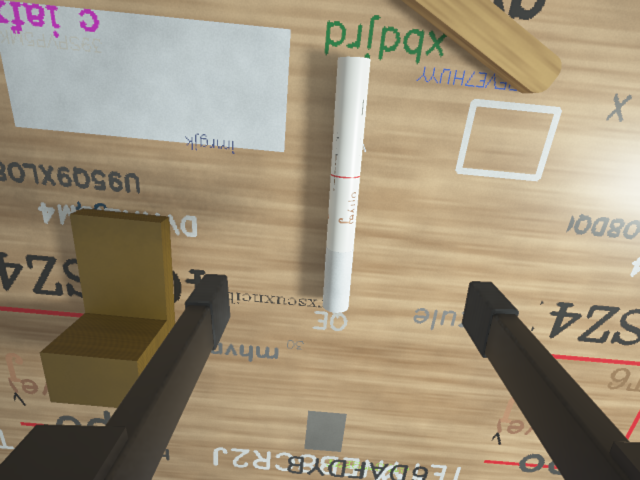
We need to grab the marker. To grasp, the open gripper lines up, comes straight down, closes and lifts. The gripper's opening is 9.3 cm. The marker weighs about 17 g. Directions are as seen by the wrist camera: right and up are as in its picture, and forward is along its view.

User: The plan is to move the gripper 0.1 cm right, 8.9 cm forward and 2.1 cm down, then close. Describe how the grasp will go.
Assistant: It's held firmly, and lifts cleanly.
